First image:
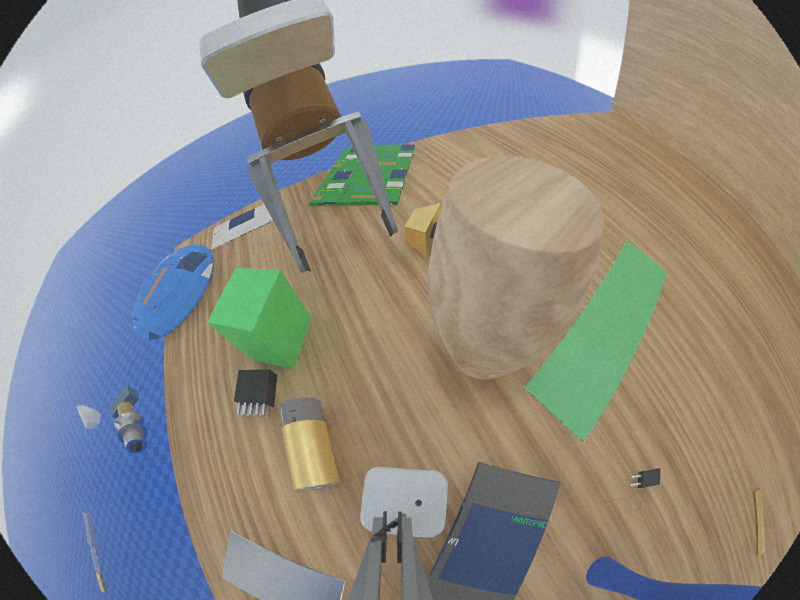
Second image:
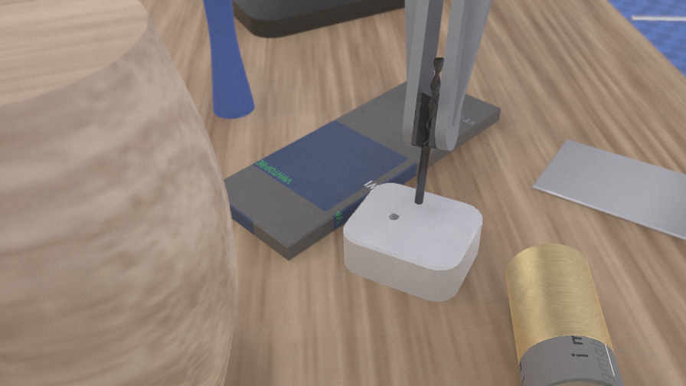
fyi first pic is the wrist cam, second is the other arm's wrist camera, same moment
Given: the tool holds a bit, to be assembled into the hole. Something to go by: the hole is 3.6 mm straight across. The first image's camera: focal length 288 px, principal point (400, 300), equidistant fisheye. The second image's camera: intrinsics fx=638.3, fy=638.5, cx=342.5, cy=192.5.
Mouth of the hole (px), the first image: (418, 503)
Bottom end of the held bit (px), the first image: (403, 515)
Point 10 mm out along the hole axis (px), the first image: (417, 505)
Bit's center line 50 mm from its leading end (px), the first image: (379, 535)
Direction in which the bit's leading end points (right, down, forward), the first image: [0.17, 0.56, 0.81]
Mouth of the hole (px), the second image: (393, 216)
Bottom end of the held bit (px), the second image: (418, 202)
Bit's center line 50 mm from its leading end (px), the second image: (436, 78)
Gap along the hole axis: 3.6 mm
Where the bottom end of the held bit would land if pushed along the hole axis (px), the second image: (418, 210)
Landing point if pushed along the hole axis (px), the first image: (404, 514)

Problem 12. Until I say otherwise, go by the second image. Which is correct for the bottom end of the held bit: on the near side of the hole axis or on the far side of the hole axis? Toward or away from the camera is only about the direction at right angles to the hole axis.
Far side

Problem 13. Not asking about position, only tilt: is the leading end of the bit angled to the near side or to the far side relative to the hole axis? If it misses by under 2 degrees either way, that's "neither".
neither

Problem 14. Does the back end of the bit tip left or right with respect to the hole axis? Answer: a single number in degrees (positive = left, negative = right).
-4

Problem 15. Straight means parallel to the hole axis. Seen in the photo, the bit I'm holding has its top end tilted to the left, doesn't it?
No

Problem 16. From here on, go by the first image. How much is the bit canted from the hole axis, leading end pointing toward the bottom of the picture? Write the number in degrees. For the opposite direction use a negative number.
0
